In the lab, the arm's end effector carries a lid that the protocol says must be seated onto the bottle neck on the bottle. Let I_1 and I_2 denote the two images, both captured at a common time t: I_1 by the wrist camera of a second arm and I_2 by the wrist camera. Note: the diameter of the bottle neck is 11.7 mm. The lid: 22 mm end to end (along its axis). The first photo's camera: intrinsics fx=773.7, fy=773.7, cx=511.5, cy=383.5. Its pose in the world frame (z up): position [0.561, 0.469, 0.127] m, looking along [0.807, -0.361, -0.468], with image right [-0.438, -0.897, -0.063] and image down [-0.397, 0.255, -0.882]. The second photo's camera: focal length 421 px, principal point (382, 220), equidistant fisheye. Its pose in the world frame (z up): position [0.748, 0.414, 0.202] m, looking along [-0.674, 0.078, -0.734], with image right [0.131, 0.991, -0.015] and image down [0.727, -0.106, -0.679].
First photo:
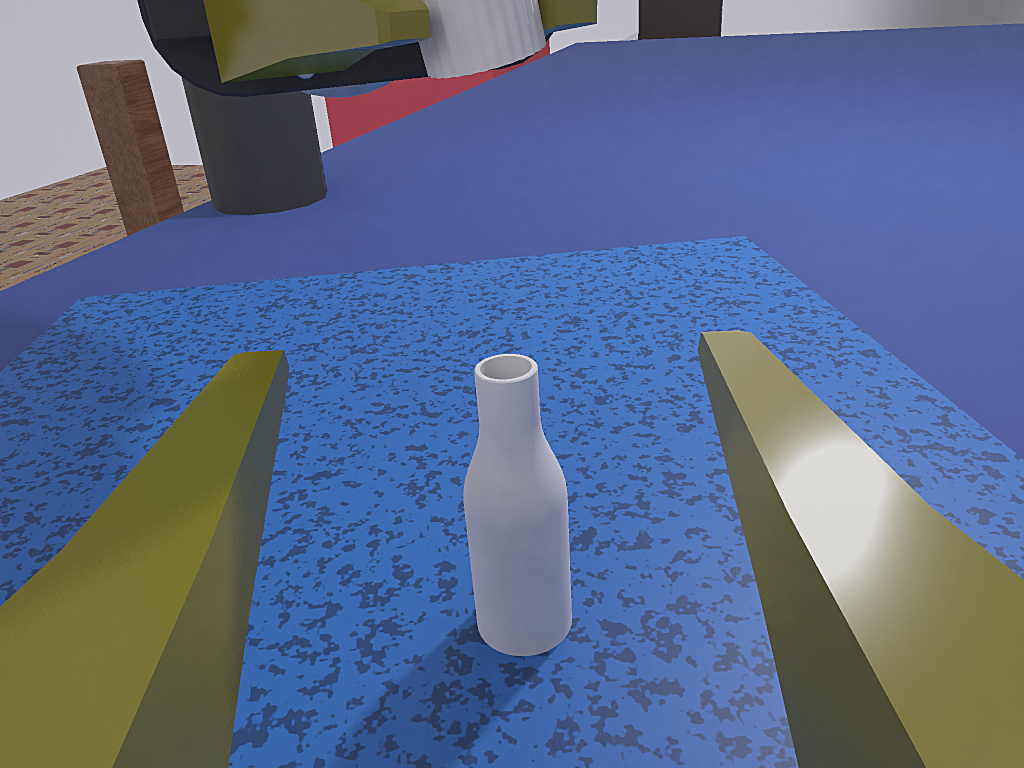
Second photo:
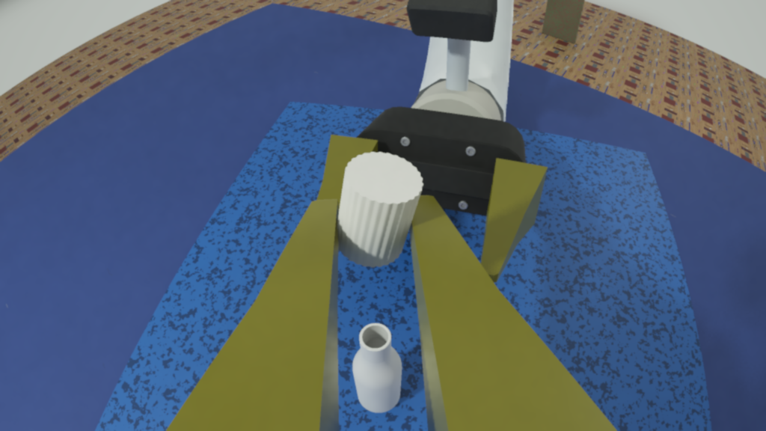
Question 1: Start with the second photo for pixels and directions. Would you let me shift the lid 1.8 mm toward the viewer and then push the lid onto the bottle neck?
No. Swing the lid's top 11 deg to the left, pivoting on its bottom. Then make that move, and push it straight on.
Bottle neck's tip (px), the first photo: (505, 367)
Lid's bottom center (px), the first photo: (486, 58)
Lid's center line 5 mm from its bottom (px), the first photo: (478, 23)
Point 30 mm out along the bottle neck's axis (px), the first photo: (493, 206)
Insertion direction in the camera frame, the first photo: [0.06, 0.88, 0.47]
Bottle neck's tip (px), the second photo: (375, 336)
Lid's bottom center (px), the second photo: (369, 240)
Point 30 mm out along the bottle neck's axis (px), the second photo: (372, 292)
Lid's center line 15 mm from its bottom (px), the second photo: (379, 199)
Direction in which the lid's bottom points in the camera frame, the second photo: [-0.17, 0.69, 0.71]
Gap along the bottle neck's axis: 52.8 mm
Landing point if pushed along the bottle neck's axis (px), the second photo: (375, 332)
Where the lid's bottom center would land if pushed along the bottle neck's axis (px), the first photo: (509, 371)
